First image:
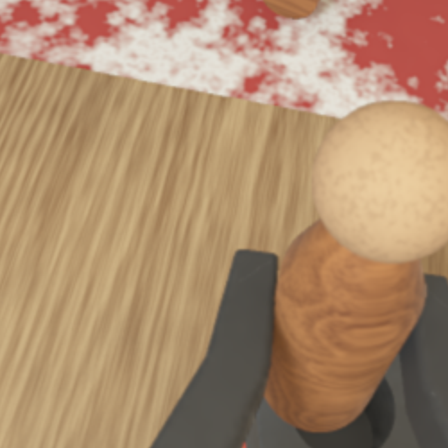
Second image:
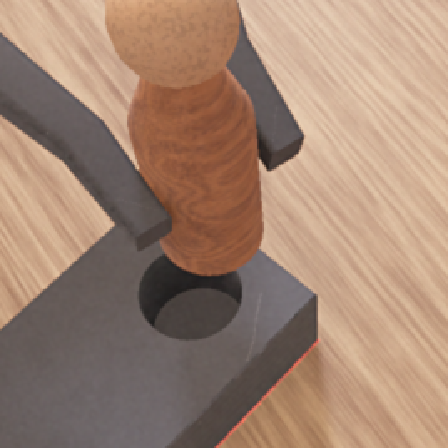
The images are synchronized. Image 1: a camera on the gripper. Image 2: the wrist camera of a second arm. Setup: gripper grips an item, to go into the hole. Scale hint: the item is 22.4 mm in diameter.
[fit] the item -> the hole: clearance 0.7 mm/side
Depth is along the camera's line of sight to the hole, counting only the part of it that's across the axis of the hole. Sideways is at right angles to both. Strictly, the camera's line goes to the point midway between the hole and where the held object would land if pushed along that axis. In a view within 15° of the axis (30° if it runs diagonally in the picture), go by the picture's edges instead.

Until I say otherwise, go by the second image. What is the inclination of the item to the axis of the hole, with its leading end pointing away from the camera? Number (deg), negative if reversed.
0
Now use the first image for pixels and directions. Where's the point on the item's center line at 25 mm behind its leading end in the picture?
[338, 318]
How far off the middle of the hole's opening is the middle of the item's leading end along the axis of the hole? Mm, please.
18 mm
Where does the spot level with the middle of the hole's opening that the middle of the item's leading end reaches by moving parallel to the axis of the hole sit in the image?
[302, 405]
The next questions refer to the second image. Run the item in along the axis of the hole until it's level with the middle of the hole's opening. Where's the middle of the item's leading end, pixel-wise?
[219, 268]
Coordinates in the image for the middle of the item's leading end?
[211, 229]
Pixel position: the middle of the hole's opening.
[190, 292]
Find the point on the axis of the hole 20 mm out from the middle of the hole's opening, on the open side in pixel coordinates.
[178, 251]
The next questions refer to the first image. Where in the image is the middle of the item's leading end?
[316, 374]
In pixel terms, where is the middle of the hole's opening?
[343, 404]
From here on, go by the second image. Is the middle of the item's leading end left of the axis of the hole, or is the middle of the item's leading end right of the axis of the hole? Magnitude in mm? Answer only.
8 mm right
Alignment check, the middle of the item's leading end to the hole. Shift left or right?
left
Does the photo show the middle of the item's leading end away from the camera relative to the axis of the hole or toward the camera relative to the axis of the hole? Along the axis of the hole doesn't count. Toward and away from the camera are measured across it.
away
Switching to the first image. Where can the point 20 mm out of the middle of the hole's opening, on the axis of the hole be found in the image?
[362, 369]
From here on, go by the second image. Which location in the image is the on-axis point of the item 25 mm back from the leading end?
[199, 163]
